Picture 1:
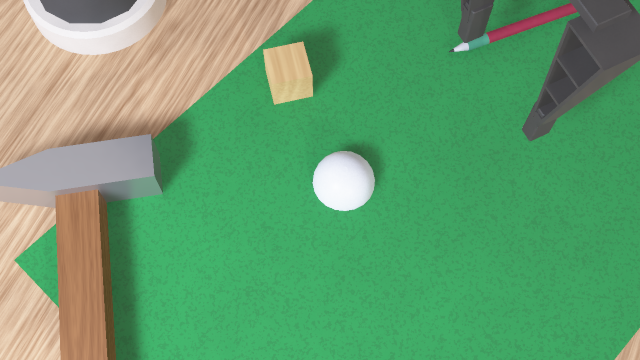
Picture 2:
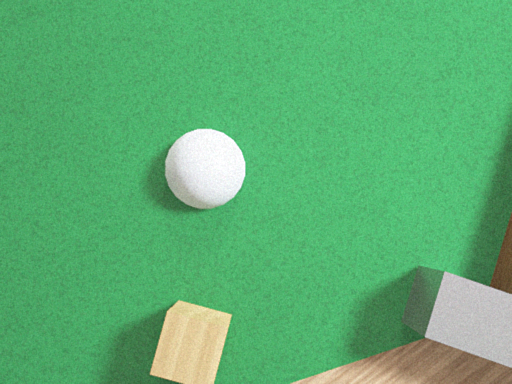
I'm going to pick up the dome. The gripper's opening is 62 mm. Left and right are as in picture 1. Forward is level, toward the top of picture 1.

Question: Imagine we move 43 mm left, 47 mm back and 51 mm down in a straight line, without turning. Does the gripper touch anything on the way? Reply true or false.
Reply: true
